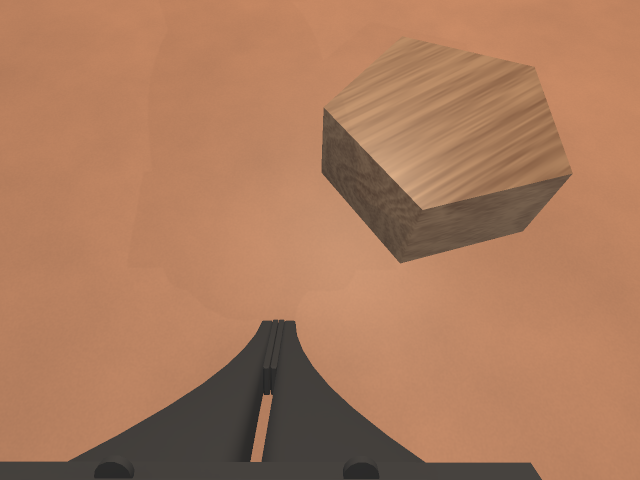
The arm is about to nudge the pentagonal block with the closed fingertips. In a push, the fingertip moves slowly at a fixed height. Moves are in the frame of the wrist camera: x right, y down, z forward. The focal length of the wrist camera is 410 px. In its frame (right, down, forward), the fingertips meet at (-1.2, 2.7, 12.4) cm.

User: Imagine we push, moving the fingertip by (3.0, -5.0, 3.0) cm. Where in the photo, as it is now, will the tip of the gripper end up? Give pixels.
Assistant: (367, 178)

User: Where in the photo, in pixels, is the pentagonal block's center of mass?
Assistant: (436, 147)

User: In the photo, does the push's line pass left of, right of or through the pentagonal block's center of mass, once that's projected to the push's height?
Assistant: Left of it

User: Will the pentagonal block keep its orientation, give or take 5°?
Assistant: No

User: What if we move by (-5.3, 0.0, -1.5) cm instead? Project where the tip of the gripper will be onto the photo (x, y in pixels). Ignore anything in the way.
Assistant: (73, 343)

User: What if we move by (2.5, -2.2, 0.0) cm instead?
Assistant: (361, 257)

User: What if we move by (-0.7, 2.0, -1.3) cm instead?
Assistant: (249, 416)

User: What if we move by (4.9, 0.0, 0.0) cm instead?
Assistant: (442, 330)
